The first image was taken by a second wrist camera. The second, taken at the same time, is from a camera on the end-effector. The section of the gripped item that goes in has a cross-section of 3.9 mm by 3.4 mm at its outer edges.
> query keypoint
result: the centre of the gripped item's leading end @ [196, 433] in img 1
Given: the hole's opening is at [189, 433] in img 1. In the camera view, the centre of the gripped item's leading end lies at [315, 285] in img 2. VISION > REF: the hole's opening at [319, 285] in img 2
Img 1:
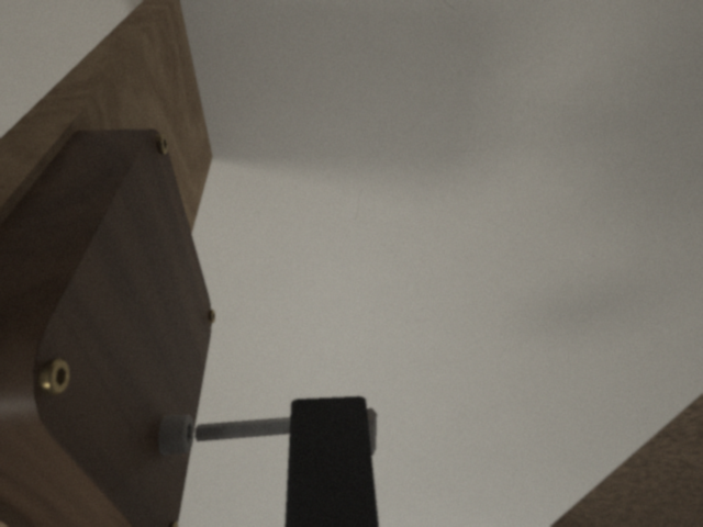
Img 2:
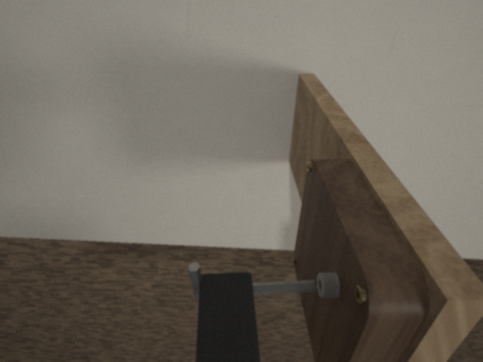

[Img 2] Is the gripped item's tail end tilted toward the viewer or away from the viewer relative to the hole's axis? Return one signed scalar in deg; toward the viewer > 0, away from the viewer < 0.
-1
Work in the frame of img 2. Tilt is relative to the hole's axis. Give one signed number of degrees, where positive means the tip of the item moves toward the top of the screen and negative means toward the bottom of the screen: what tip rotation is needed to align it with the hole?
-2
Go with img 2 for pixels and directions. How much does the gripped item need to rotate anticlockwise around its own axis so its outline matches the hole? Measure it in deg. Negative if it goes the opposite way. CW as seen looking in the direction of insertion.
4
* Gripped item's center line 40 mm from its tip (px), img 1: [365, 419]
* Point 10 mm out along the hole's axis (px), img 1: [232, 430]
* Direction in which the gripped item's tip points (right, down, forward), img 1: [-1.00, 0.06, -0.05]
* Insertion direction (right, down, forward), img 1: [-1.00, 0.05, -0.08]
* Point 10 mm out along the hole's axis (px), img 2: [291, 286]
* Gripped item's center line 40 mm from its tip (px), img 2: [201, 291]
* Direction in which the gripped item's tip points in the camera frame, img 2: [1.00, -0.04, 0.02]
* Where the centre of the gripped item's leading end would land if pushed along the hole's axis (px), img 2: [319, 285]
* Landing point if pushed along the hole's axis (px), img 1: [189, 433]
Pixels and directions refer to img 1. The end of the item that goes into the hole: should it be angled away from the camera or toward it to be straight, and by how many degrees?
Toward the camera, 2°
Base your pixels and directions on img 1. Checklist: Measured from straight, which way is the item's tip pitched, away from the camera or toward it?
The tip is pitched 2° away from the camera.
